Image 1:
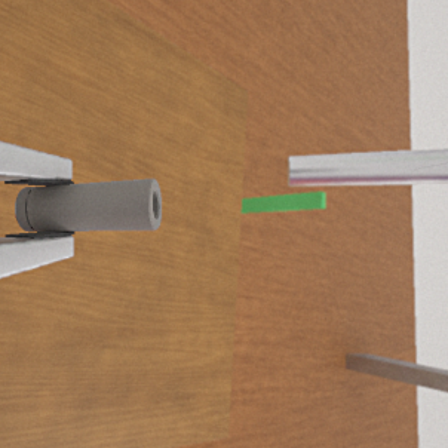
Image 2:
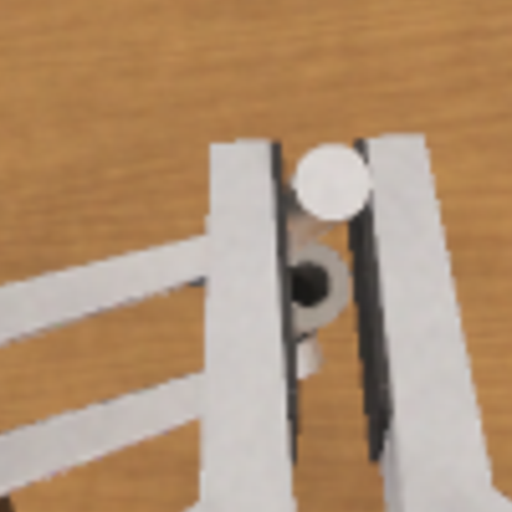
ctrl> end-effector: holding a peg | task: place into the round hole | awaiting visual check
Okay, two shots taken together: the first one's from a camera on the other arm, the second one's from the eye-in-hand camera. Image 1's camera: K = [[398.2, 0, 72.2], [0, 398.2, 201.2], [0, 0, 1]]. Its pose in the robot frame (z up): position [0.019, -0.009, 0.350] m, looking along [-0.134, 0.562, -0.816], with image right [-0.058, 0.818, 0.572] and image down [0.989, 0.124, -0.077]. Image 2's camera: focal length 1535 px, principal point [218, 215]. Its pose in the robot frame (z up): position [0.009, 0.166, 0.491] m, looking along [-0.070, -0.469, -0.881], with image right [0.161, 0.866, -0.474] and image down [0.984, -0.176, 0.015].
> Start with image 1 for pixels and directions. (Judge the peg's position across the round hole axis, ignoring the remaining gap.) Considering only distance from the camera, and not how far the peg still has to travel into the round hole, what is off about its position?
It is too close to the camera
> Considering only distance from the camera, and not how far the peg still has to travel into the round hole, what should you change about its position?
Move it farther from the camera
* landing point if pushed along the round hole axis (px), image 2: [261, 259]
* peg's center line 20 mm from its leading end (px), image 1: [407, 167]
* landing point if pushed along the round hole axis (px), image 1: [149, 180]
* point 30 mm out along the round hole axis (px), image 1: [289, 199]
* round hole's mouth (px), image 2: [308, 284]
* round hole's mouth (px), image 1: [156, 204]
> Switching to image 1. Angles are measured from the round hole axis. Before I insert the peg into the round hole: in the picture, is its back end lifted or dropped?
Dropped
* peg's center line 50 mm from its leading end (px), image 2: [306, 207]
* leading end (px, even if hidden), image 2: [269, 241]
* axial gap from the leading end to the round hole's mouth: 29.8 mm
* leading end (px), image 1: [288, 171]
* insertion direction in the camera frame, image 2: [-0.01, 0.11, 0.99]
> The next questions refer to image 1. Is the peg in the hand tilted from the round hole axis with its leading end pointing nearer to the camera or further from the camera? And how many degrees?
nearer, 1.3°
